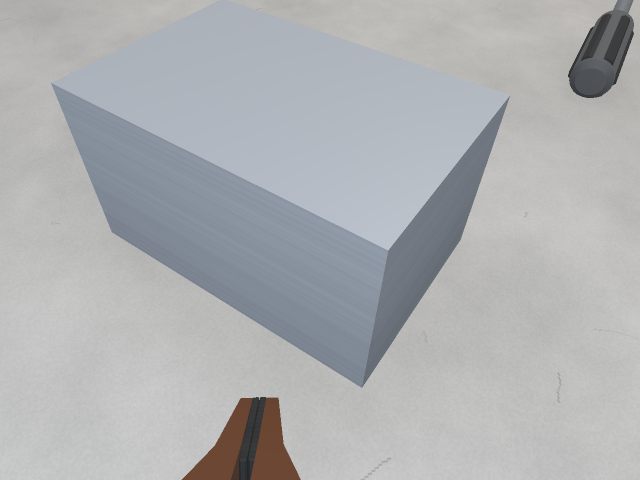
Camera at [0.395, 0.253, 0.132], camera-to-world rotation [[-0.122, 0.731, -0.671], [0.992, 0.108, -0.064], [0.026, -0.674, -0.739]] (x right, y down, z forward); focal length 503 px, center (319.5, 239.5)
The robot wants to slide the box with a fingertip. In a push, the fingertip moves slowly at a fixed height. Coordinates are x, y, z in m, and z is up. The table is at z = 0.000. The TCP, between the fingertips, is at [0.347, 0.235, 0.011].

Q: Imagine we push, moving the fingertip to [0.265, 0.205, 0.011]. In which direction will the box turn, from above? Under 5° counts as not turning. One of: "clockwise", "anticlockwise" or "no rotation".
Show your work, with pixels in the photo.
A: The push goes from [260, 423] to [222, 189].
In the photo, it goes mostly up.
The center of mass is at [285, 172]. Projected to the push's height, it's at [286, 214].
The push's line passes left of the center of mass.
Pushing up, left of the center of mass, turns it clockwise.
Answer: clockwise

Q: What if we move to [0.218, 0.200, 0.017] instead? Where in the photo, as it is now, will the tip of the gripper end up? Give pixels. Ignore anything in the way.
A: [239, 99]

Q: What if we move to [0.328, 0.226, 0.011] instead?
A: [240, 352]

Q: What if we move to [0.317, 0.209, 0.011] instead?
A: [192, 310]
